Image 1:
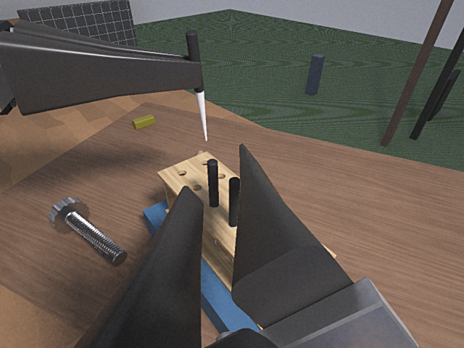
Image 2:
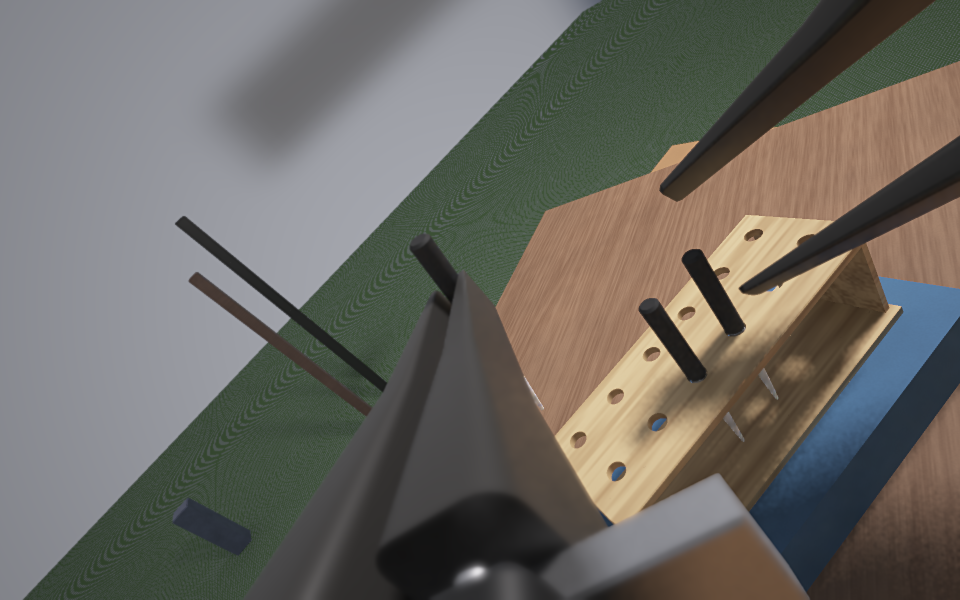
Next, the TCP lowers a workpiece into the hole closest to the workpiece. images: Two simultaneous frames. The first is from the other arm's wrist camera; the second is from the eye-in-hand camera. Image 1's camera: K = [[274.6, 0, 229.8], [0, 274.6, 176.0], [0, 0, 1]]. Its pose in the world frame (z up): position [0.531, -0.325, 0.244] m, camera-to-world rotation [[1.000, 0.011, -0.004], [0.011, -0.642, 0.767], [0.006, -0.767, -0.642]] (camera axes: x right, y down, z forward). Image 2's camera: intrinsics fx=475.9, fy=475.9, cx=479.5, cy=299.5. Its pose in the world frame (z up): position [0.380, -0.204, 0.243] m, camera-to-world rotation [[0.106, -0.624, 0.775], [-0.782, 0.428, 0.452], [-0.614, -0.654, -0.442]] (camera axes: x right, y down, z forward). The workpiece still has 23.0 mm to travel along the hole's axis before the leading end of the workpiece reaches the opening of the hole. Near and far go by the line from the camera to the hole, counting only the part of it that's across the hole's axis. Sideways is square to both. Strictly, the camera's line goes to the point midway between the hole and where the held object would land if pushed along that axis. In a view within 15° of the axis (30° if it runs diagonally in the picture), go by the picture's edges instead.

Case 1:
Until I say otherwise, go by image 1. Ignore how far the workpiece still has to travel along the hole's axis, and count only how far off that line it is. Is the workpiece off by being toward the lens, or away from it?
Away from the lens, 2.7 mm.
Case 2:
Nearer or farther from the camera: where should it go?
nearer
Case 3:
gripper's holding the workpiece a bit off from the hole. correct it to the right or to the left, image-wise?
to the left
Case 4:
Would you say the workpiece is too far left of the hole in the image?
No
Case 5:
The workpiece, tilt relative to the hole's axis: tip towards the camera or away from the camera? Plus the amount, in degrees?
away, 9°
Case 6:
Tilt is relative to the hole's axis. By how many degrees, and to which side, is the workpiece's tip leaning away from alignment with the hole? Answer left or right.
4 degrees, right
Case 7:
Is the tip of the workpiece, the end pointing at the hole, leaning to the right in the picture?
Yes
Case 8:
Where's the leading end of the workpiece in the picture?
(206, 140)
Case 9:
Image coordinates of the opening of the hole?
(205, 162)
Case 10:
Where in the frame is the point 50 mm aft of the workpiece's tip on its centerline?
(199, 90)
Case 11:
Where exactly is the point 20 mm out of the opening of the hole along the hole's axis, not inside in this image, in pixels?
(204, 145)
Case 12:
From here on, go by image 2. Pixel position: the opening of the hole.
(578, 439)
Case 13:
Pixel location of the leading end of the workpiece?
(542, 408)
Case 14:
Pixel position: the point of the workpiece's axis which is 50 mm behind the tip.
(484, 330)
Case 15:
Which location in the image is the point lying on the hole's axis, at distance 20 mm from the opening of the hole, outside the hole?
(552, 414)
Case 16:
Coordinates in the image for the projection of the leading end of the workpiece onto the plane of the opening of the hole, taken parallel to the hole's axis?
(571, 438)
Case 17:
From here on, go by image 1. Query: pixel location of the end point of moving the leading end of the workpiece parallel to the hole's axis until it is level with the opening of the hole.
(207, 160)
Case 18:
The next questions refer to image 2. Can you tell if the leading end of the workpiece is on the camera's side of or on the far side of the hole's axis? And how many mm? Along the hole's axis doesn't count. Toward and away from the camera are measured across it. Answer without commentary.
far side, 3.3 mm
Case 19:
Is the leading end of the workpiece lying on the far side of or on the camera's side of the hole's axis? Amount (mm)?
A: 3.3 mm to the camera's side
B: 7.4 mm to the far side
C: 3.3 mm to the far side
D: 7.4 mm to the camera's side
C
